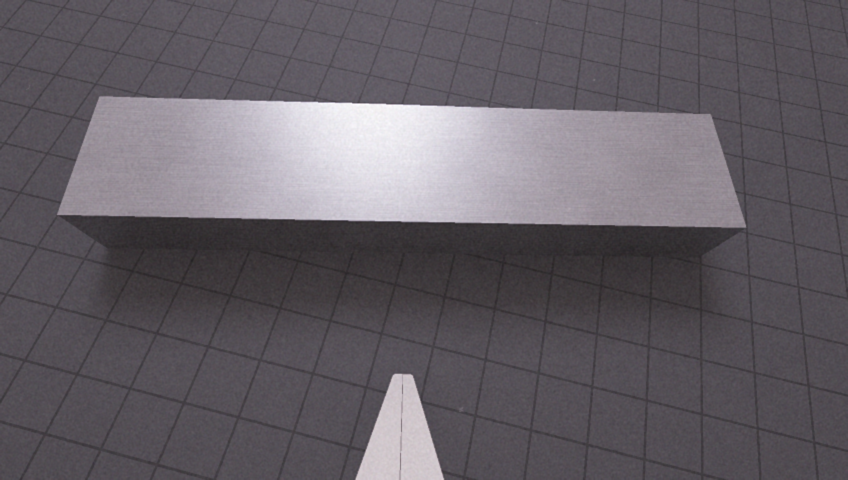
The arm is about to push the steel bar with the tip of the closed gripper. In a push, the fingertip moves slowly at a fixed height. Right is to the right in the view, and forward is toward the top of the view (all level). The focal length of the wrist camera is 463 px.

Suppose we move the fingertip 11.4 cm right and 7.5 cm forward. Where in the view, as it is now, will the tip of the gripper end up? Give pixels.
[726, 165]

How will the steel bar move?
It slides, and turns counterclockwise by about 10° (seen from above).

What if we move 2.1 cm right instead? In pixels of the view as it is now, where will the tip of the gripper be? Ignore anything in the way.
[477, 381]

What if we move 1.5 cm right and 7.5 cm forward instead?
[451, 156]

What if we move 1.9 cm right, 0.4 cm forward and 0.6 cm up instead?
[473, 362]
